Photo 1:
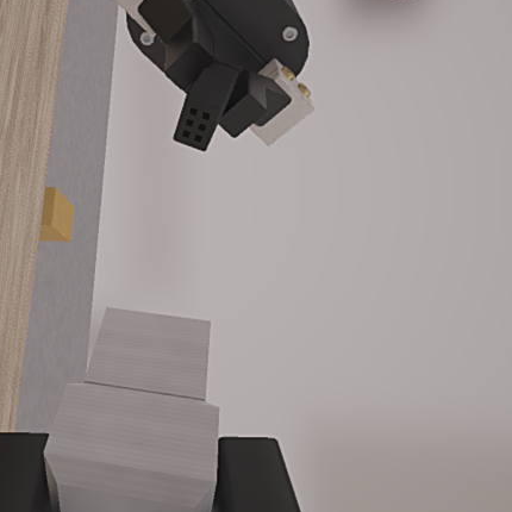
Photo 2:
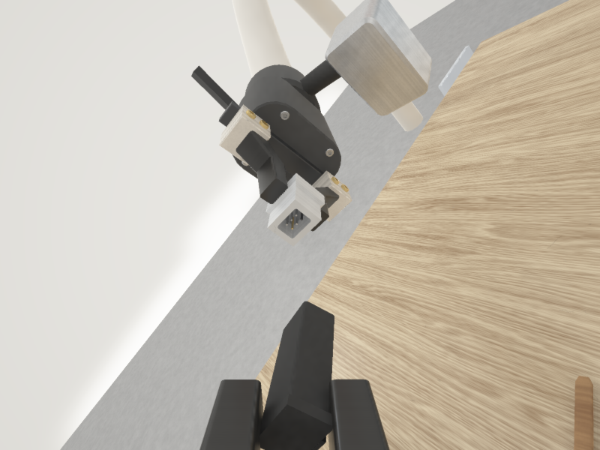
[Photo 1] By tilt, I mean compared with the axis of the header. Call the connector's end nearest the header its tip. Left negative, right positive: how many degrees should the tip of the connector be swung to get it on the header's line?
8°
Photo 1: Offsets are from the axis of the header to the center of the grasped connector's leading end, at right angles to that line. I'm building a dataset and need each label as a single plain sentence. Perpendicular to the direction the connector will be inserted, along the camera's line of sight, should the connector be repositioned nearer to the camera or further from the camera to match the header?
It should be repositioned further from the camera.
